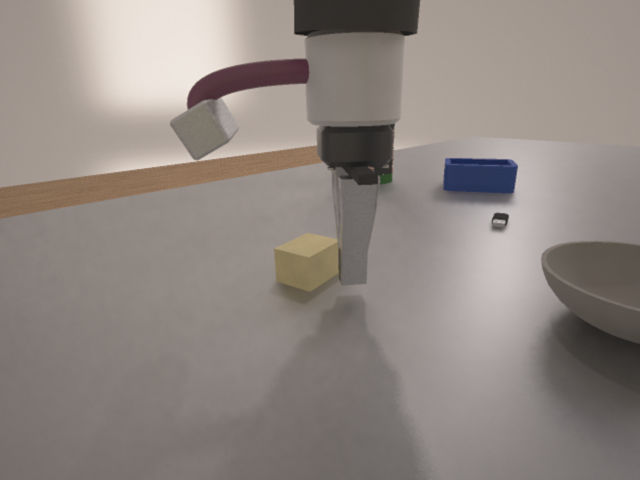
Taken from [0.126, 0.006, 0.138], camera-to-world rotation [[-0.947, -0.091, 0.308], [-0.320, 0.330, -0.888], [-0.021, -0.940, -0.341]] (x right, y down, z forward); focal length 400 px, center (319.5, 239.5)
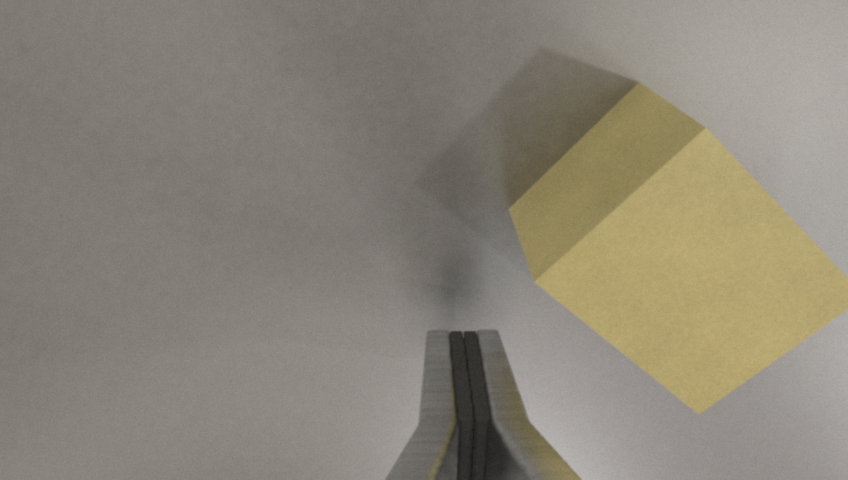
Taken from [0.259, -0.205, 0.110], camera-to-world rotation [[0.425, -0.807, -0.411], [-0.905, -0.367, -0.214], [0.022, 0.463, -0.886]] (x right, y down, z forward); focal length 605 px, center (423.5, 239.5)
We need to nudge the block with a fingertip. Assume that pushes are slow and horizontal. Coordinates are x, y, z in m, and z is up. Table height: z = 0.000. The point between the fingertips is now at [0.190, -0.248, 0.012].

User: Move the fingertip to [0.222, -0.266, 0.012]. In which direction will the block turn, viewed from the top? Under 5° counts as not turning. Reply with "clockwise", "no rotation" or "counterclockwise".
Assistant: no rotation
